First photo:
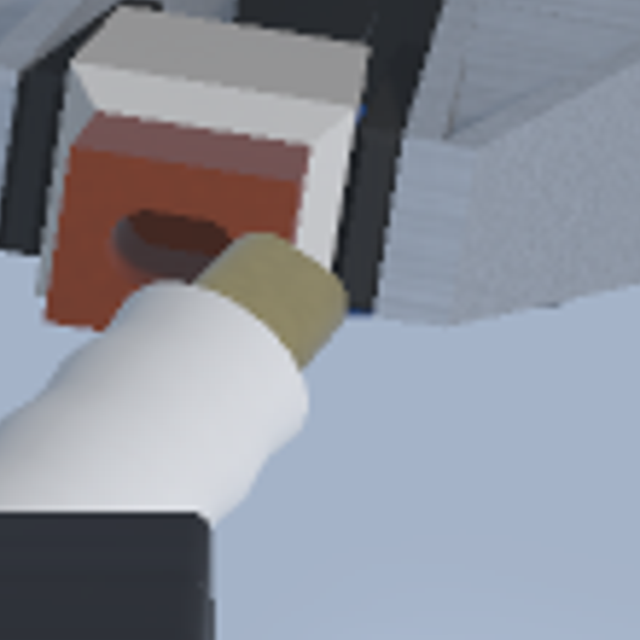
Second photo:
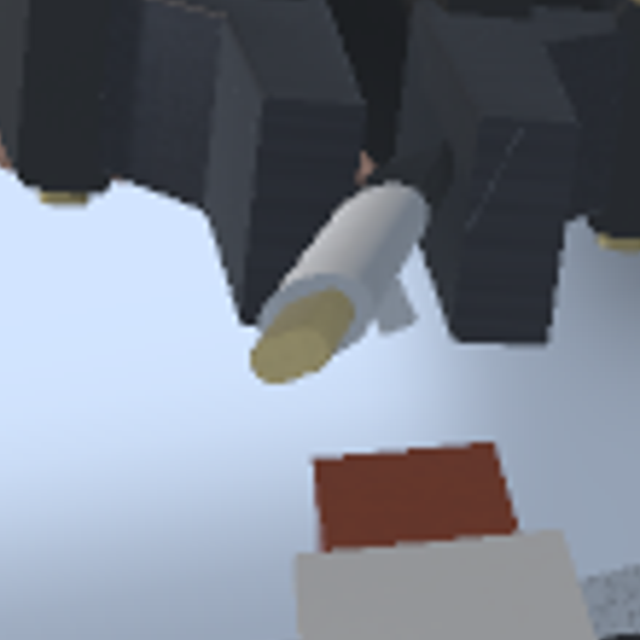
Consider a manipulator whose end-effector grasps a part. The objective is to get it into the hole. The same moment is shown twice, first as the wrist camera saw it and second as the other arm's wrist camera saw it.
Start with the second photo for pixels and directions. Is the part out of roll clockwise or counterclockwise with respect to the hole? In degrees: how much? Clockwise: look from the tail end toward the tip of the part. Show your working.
Across its tip, its midline runs from [278, 334] to [299, 379]
Matched to the hole, that would run from [288, 333] to [290, 380]
So it's rolled about 23° clockwise
Answer: clockwise, 23°

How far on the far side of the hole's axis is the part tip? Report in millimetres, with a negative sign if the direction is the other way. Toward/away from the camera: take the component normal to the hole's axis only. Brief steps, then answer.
The second photo: tip at [289, 356], hole at [405, 506]
The first photo: tip at [289, 282], hole at [171, 252]
Let g be the gap along the axis, d the offset away from the second photo's camera, and s the offset to the right in the second photo
s ≈ -4.5 mm
In the second photo it looks 8.8 mm out along the axis: 0.6 g - 0.8 d - 0.03 s = 8.8
In the first photo it looks -0.7 mm out along the axis: 0.24 g + 0.96 d + 0.17 s = -0.7
Solving: g = 10.9 mm, d = -2.7 mm
Answer: -2.7

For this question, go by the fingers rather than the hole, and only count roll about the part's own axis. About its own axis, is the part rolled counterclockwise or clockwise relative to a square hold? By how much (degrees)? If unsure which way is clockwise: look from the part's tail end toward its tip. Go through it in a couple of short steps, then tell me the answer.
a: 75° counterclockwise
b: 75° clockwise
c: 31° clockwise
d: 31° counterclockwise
Across its tip, its midline runs from [278, 334] to [299, 379]
Square in the fingers, that would run from [291, 333] to [286, 380]
So it's rolled about 31° clockwise
Answer: c

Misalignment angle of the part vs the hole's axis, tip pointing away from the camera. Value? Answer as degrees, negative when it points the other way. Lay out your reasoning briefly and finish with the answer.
Tip at [289, 356]
30 mm back along its center line: [390, 207]
If it were straight, that would be at [258, 113]
The difference has a component of 100.5 px away from the camera
At about 13.56 px/mm, that's 100.5 / 13.56 = 7.4 mm
Its tail end leans asin(7.4 / 30) = 14° that way, so its tip points towards the camera
Answer: -14

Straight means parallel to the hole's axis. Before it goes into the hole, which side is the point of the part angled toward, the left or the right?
It's angled toward the left.

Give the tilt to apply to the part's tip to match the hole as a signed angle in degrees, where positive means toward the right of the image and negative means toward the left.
+15°
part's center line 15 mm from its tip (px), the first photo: [98, 489]
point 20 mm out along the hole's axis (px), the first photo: [103, 399]
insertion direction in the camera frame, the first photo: [-0.03, -0.11, 0.99]
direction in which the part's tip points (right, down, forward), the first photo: [0.28, -0.28, 0.92]
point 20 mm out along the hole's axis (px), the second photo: [364, 298]
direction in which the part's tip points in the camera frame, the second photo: [-0.19, 0.08, -0.98]
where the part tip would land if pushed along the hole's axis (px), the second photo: [304, 478]
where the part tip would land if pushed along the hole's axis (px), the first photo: [306, 214]
